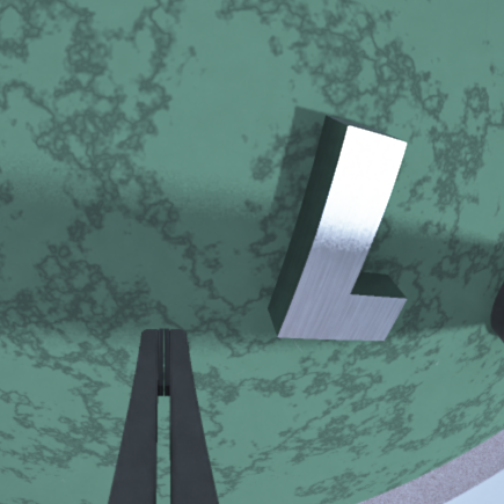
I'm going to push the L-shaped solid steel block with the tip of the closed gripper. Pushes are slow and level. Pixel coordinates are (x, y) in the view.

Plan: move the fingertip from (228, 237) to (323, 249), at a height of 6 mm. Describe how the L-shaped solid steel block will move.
It slides along with almost no turn.
